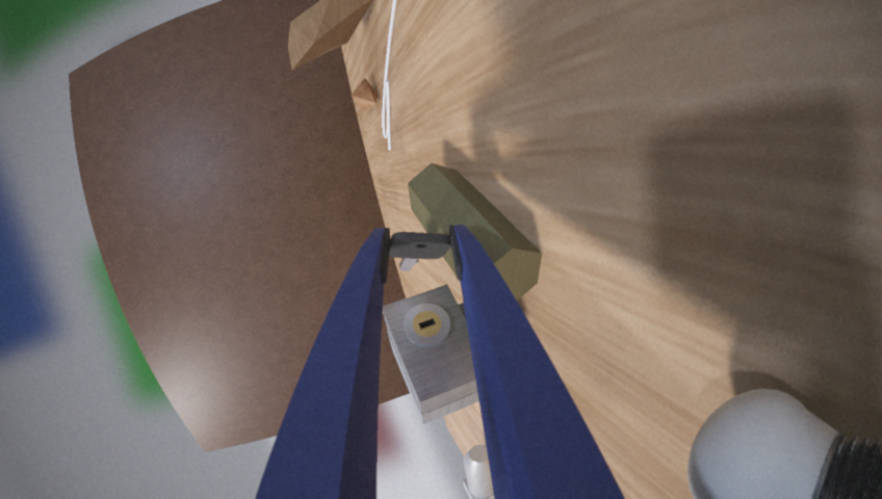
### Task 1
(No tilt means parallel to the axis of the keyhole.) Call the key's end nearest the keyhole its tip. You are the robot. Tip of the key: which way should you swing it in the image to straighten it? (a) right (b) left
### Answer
a
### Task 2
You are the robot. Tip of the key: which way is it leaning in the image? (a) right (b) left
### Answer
b
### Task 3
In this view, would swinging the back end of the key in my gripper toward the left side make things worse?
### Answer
No
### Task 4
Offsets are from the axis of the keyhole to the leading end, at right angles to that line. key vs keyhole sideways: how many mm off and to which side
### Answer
7.1 mm, left
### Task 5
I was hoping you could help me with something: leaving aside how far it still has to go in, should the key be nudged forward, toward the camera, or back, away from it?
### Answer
forward
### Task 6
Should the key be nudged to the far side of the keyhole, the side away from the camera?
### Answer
No
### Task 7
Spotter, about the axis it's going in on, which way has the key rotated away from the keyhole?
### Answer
Clockwise
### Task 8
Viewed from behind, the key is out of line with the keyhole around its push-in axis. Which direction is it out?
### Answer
Clockwise
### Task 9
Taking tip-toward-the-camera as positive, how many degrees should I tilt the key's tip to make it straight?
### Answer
21 degrees
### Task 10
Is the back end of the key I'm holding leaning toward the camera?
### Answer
Yes.
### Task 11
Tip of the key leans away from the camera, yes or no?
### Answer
Yes
